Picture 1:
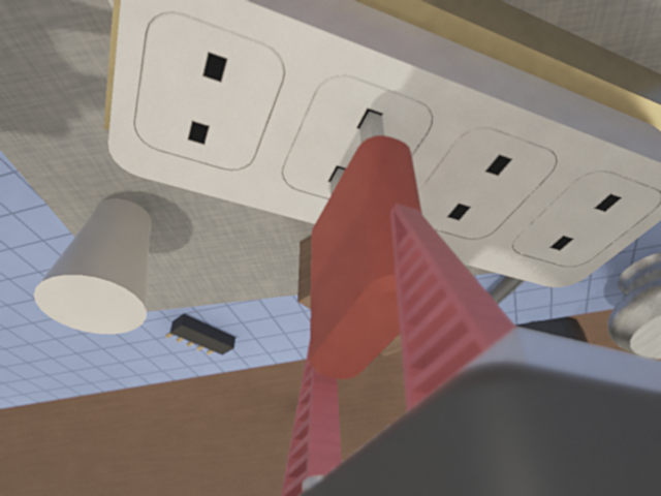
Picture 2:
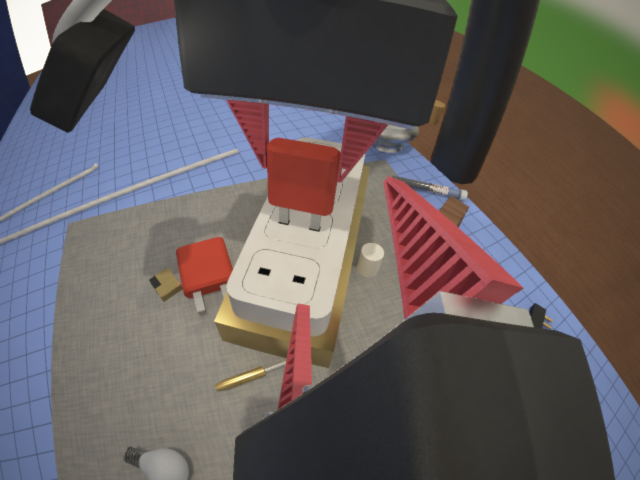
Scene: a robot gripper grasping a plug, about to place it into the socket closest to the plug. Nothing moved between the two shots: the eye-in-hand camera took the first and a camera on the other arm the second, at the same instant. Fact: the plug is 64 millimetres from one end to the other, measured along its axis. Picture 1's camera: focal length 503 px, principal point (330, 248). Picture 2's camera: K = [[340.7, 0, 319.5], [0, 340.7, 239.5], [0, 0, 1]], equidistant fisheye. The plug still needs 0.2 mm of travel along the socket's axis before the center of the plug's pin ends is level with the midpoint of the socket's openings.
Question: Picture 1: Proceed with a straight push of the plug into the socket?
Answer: Yes. It's lined up and straight, so guide it straight in.
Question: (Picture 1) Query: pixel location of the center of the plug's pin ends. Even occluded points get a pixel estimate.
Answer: (354, 150)
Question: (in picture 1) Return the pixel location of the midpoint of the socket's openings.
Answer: (353, 149)
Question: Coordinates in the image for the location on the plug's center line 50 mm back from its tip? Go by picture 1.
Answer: (363, 287)
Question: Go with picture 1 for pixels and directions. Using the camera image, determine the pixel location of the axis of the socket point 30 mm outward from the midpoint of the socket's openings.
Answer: (358, 223)
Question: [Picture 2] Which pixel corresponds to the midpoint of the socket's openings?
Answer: (299, 225)
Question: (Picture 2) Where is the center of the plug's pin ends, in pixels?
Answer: (299, 224)
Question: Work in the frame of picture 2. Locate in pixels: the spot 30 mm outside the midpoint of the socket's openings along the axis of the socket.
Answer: (301, 192)
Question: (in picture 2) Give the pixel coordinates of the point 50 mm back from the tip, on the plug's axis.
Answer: (302, 166)
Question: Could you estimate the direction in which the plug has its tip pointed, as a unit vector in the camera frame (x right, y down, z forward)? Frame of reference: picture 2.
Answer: [-0.08, 0.65, 0.75]
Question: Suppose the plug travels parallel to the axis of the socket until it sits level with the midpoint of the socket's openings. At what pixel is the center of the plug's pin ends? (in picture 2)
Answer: (299, 224)
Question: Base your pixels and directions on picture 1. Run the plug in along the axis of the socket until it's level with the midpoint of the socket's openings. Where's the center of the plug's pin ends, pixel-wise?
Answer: (354, 149)
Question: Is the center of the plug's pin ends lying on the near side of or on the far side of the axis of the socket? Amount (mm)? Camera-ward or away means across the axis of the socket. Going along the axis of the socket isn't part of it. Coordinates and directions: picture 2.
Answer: Far side, 0.3 mm
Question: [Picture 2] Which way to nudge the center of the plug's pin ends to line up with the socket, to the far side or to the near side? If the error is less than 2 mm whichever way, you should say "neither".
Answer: neither
